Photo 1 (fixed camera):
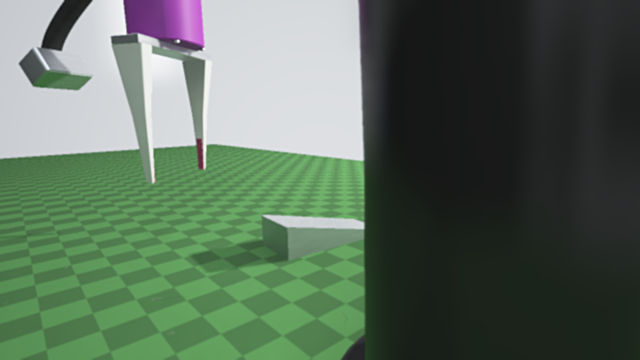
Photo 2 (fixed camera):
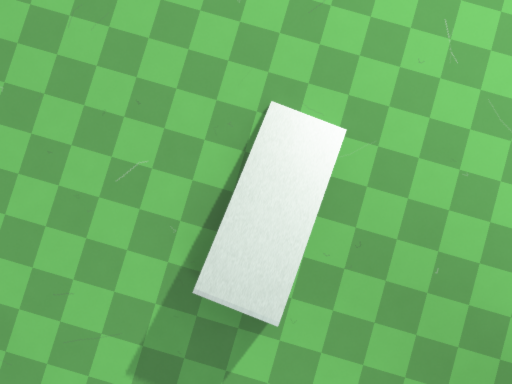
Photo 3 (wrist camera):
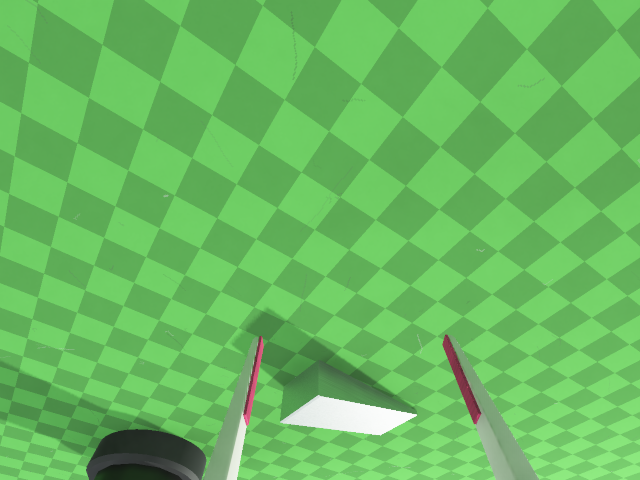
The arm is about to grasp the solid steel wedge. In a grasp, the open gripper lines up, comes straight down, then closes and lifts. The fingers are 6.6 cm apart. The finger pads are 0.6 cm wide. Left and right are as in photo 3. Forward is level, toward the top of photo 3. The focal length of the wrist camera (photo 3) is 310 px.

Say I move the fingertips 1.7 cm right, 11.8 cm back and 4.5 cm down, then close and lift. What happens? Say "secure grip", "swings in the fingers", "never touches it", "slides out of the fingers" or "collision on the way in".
collision on the way in

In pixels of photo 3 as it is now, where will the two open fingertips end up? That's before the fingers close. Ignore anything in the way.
(315, 401) and (410, 401)

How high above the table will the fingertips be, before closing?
0.5 cm

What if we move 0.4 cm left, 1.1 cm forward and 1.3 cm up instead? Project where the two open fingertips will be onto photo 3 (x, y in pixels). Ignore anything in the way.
(238, 350) and (451, 349)

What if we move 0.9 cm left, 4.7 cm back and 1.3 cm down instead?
(258, 384) and (395, 383)
